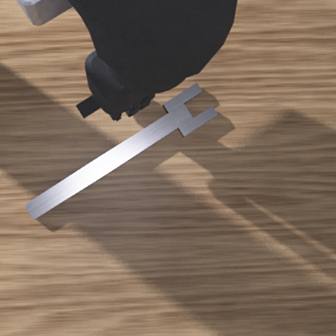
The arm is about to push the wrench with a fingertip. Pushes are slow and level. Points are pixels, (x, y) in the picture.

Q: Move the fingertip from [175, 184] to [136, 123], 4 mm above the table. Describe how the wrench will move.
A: It slides, and turns counterclockwise by about 15° (seen from above).
